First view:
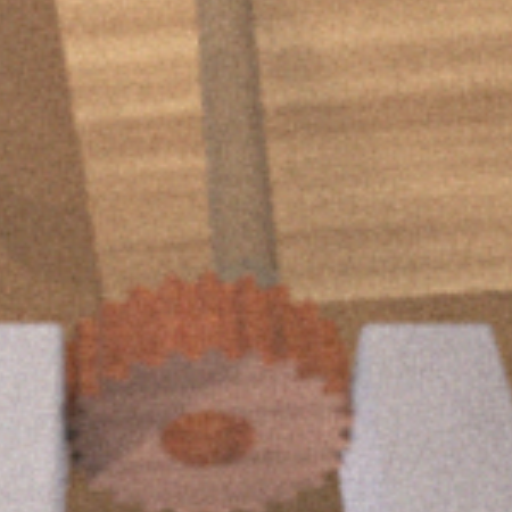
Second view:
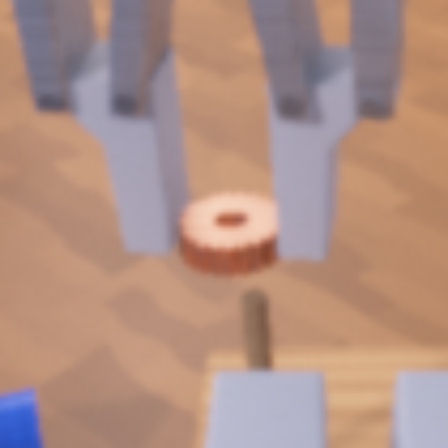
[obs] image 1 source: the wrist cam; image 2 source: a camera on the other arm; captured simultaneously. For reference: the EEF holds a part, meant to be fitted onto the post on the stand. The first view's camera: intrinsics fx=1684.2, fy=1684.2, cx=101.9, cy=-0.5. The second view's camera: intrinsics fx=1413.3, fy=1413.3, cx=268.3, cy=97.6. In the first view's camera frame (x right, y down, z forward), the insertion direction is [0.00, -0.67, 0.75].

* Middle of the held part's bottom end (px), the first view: [204, 362]
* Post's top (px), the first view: [246, 281]
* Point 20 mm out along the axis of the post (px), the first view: [263, 492]
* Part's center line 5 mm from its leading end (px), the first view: [207, 415]
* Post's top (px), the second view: [254, 296]
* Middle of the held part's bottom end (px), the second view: [233, 249]
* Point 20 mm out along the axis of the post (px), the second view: [247, 213]
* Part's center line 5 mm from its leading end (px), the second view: [232, 228]
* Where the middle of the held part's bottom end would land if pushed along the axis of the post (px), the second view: [237, 289]
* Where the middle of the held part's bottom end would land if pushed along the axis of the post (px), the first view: [198, 264]
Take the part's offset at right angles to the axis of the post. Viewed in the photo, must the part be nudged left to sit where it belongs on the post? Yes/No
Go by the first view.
No
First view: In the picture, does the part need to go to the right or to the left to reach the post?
It needs to go to the right.
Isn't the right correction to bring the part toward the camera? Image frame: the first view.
No
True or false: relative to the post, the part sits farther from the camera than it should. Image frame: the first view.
False
